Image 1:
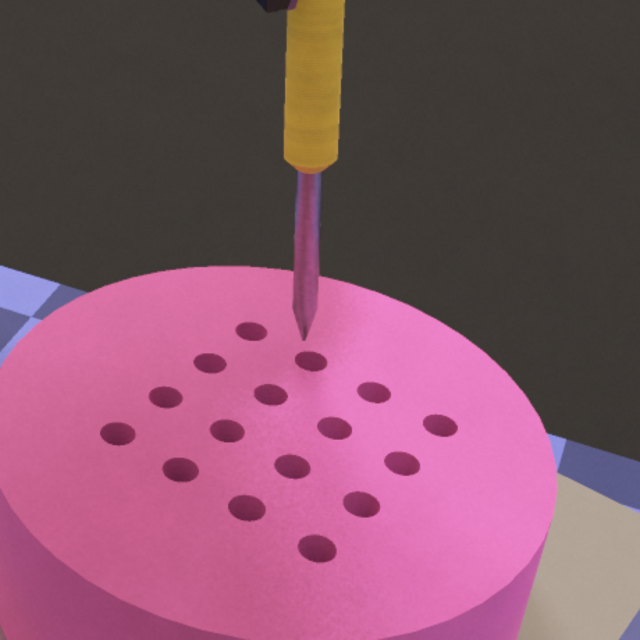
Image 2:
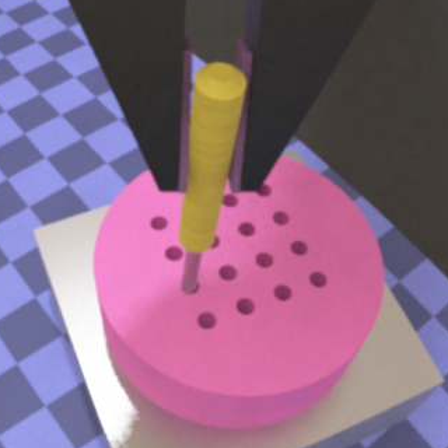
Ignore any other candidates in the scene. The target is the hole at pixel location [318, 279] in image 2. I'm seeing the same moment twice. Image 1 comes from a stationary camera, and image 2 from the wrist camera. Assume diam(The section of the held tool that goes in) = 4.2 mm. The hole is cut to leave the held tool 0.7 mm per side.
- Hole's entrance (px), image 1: (118, 433)
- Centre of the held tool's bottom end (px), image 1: (303, 340)
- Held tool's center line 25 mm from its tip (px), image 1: (308, 207)
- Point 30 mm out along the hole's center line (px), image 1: (129, 272)
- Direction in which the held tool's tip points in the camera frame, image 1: [0.03, 0.89, 0.46]
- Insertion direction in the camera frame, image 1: [-0.05, 0.85, 0.53]
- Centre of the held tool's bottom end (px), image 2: (187, 294)
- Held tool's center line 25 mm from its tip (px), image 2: (193, 254)
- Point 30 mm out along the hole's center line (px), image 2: (341, 218)
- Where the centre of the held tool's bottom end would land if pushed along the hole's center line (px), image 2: (186, 297)
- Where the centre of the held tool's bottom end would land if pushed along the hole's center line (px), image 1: (302, 347)
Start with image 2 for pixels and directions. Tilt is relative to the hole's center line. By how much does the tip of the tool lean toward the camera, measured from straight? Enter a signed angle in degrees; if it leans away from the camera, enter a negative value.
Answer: -6°
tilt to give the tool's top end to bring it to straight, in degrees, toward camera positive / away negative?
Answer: -6°
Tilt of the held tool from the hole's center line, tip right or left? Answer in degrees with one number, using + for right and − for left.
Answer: -4
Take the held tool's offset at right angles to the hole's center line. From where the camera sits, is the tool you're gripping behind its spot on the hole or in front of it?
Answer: In front
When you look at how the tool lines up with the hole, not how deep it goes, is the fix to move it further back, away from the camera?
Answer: Yes
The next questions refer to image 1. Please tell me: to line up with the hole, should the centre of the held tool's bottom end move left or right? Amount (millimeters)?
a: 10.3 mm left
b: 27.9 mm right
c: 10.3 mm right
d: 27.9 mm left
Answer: d
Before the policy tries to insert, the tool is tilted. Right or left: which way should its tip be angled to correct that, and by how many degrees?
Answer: Left, 5 degrees
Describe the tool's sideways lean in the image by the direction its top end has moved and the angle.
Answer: Left, 5°
